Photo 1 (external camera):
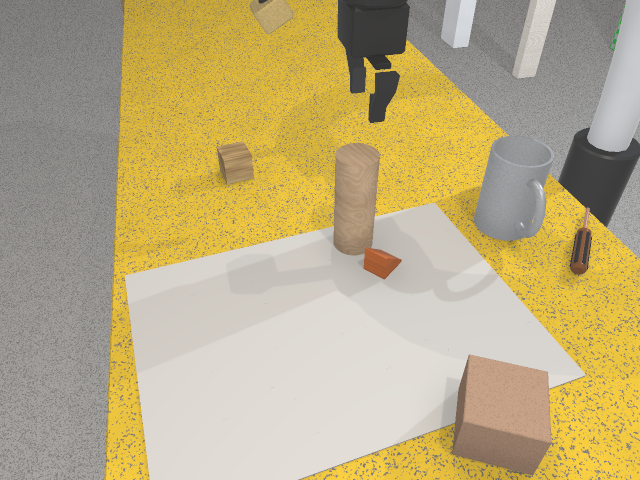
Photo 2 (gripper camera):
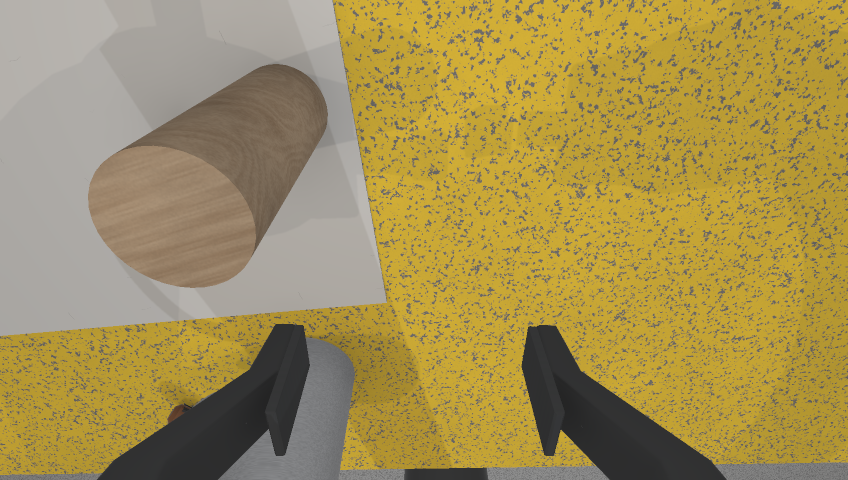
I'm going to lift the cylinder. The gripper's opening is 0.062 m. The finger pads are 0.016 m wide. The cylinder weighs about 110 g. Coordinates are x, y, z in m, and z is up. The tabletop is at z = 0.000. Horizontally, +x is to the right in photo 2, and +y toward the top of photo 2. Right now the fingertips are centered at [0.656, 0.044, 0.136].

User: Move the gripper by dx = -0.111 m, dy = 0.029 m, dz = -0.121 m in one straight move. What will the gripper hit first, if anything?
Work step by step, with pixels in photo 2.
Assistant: Path of the gripper's tip: [416, 345] to [185, 123]
Height above the table: 0.136 m to 0.015 m
After 0.025 m, a finger hits the cylinder at [232, 276].
Answer: The cylinder

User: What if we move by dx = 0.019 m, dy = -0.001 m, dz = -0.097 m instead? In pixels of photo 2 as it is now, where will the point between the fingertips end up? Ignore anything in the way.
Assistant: [457, 199]

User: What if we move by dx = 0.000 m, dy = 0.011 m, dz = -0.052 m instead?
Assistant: [416, 223]

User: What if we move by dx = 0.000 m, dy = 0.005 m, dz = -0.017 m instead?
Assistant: [416, 295]

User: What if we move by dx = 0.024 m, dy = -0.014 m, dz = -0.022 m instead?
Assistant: [485, 331]

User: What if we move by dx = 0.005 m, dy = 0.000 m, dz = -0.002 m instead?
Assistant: [433, 340]

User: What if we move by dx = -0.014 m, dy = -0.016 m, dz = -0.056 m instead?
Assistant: [382, 278]

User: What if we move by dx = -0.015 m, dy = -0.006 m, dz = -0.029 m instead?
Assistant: [372, 298]

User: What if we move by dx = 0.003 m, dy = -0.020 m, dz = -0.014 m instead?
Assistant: [425, 360]
